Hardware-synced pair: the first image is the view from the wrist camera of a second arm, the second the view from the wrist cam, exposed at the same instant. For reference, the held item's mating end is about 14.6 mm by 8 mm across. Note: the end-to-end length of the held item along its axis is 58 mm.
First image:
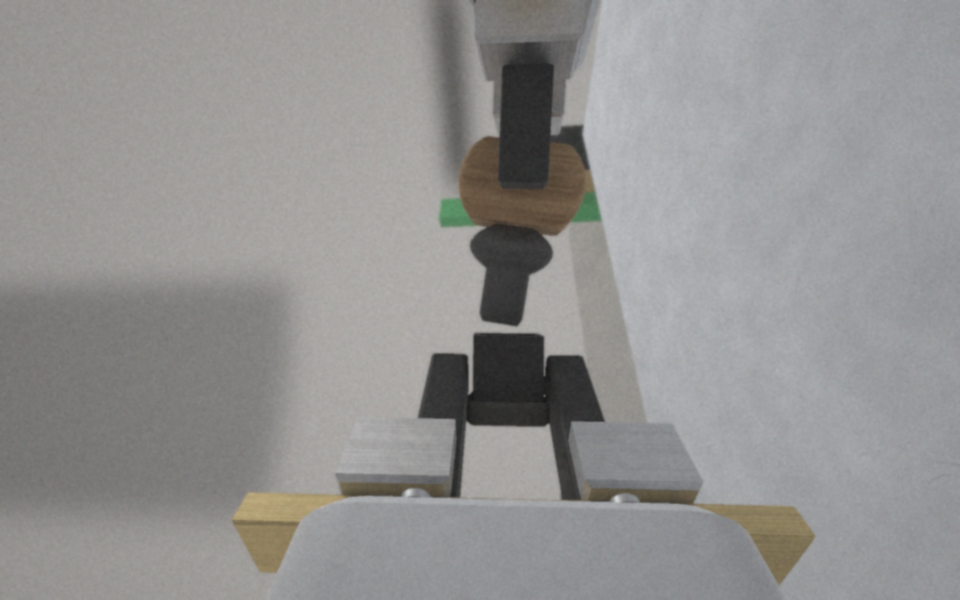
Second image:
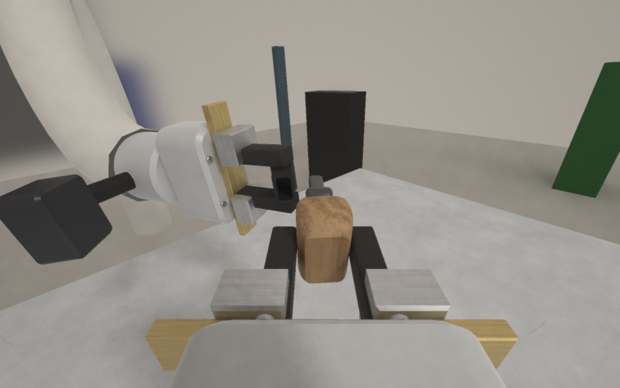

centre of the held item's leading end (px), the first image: [500, 323]
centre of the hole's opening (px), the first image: [507, 334]
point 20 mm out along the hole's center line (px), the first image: [508, 264]
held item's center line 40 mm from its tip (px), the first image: [518, 204]
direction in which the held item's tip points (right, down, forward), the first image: [-0.15, 0.99, 0.04]
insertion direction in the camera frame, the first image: [-0.01, 1.00, -0.02]
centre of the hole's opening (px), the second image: [284, 189]
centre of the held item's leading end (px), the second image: [315, 184]
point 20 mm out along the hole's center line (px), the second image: [284, 205]
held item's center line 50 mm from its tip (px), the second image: [323, 247]
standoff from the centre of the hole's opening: 2.3 mm
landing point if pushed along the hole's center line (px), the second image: [314, 182]
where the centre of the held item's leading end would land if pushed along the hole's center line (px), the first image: [500, 330]
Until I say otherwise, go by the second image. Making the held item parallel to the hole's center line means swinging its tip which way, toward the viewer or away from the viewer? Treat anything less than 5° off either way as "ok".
away
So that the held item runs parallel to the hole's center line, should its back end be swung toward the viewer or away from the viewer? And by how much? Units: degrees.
toward, 8°
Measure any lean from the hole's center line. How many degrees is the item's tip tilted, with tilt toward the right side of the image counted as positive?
3°
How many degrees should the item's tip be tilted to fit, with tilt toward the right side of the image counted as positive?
-3°
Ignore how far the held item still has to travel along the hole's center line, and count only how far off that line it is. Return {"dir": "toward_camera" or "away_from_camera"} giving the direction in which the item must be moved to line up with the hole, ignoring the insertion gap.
{"dir": "away_from_camera"}
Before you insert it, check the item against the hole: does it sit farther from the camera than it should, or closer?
Closer
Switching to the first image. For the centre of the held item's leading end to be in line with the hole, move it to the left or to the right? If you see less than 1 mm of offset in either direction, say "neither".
right
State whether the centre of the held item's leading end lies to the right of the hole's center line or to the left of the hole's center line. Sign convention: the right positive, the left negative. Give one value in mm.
-2.4
